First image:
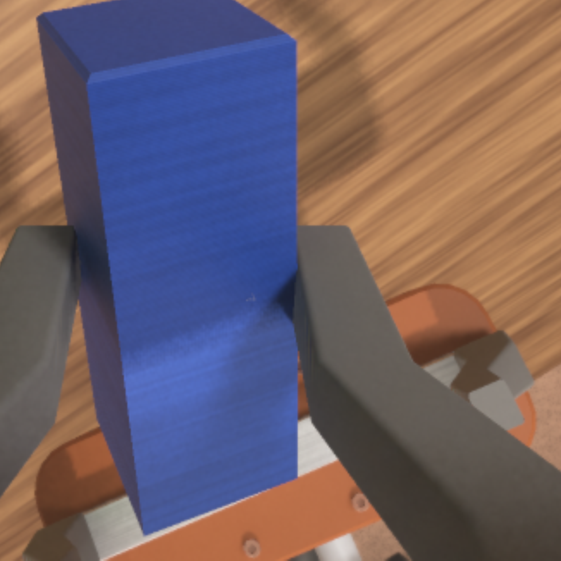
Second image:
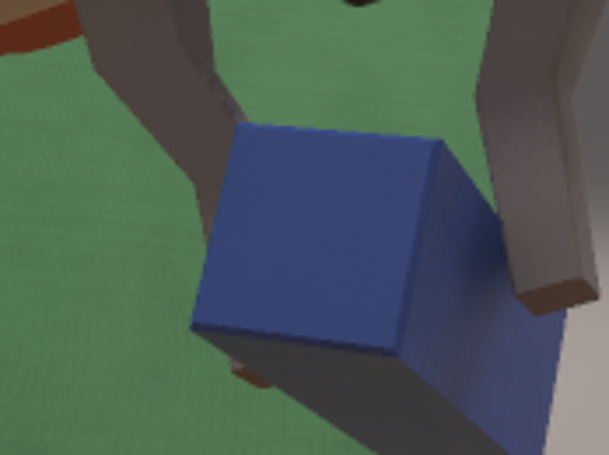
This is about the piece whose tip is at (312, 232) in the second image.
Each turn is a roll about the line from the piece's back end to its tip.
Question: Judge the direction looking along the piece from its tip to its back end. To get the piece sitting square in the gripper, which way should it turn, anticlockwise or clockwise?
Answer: anticlockwise
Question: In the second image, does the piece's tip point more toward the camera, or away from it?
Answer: toward
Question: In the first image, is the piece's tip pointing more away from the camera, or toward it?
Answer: away
